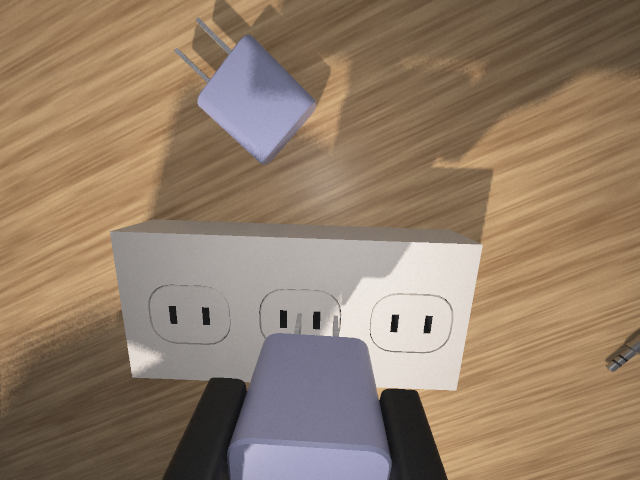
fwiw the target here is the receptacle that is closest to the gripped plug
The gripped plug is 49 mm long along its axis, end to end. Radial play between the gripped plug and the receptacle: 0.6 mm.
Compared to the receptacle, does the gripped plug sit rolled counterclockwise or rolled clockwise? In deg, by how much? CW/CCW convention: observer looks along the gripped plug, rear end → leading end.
Clockwise, 1°
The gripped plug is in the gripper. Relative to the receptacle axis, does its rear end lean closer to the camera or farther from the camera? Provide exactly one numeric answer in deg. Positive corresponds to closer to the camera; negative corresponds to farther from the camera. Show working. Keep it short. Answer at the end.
If it were straight, the gripped plug would be seen about 30° from end-on
It's seen about 35° from end-on
Its rear end leans 35 - 30 = 5° farther from the camera, so its leading end points closer to the camera
=> -5
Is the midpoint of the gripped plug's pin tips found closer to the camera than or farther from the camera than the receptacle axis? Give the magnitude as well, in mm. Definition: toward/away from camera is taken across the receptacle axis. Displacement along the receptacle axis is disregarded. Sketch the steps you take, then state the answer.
Leading end at [317, 321], receptacle at [300, 319]
Gap along the axis ≈ 6.6 mm
Pushed straight in, it lands at [317, 312]
Its miss has a component of 9.4 px closer to the camera
Scale that way ≈ 2.37 px/mm
Offset = 9.4 / 2.37 = 4.0 mm
=> Closer, 4.0 mm
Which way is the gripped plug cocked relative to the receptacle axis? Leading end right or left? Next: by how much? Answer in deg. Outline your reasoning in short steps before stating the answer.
Leading end at [317, 321]
30 mm back along its center line: [313, 392]
If it were straight, that would be at [314, 384]
The difference has a component of 0.1 px left
At about 3.98 px/mm, that's 0.1 / 3.98 = 0.0 mm
Its rear end leans asin(0.0 / 30) = 0° that way
=> 0°
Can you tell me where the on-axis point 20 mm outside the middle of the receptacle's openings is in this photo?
[294, 353]
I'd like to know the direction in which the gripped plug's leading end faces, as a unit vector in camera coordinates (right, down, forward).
[0.03, -0.31, 0.95]
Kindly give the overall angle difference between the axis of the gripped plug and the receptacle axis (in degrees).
4°
